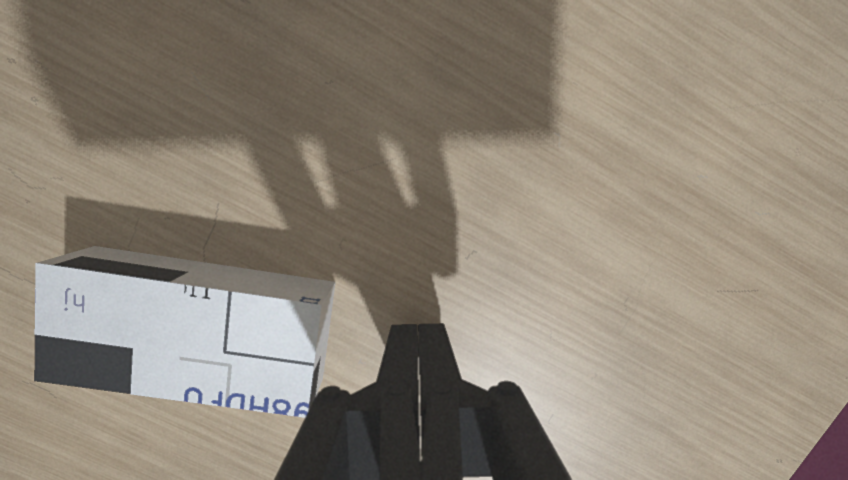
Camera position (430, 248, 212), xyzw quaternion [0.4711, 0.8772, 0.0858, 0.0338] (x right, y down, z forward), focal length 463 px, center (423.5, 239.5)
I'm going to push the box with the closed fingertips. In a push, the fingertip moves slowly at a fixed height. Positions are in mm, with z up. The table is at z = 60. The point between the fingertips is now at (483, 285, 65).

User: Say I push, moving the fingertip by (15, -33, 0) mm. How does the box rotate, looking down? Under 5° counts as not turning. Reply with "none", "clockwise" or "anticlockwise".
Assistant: none

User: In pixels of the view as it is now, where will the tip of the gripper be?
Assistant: (309, 333)

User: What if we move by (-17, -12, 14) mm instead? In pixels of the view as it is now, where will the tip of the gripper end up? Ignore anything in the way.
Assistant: (417, 300)

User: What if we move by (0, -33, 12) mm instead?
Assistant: (328, 309)
